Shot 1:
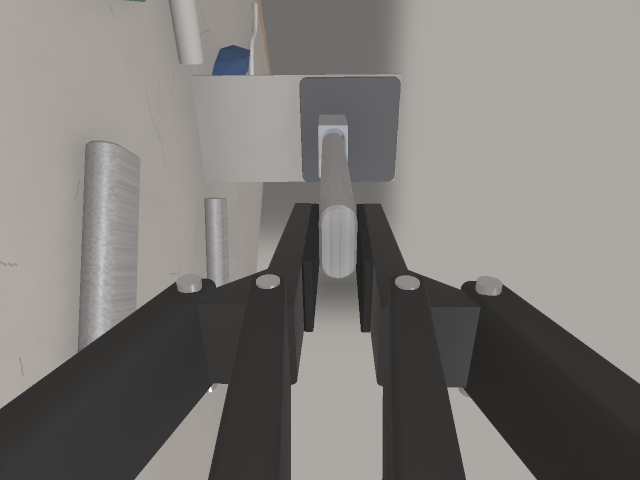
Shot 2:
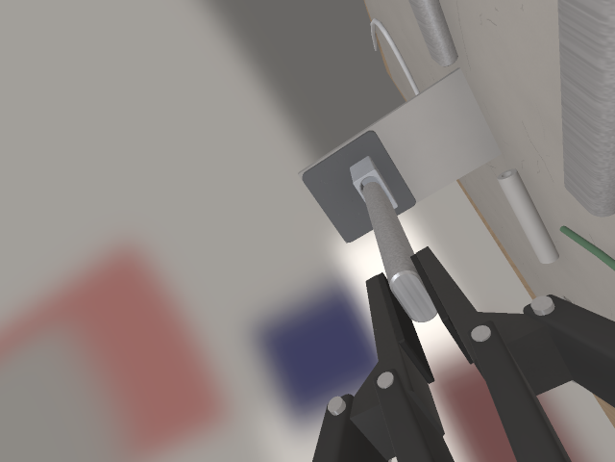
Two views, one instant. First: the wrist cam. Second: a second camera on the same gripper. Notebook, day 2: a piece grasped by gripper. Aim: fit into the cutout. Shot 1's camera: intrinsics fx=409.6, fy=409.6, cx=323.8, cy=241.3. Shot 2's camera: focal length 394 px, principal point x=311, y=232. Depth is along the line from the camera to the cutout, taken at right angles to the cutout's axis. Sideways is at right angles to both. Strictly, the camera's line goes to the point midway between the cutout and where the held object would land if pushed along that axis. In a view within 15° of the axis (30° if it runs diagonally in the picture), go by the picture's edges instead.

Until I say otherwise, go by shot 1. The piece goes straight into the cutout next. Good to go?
Yes. It's lined up and straight, so guide it straight in.
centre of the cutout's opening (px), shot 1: x=333, y=152
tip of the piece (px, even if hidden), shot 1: x=333, y=155
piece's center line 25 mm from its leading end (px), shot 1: x=333, y=168
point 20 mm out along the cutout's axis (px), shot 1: x=333, y=162
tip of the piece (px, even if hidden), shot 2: x=377, y=199
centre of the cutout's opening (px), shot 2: x=375, y=195
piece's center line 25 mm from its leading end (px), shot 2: x=383, y=214
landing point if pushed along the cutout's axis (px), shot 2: x=376, y=195
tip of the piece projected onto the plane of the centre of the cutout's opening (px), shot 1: x=332, y=152
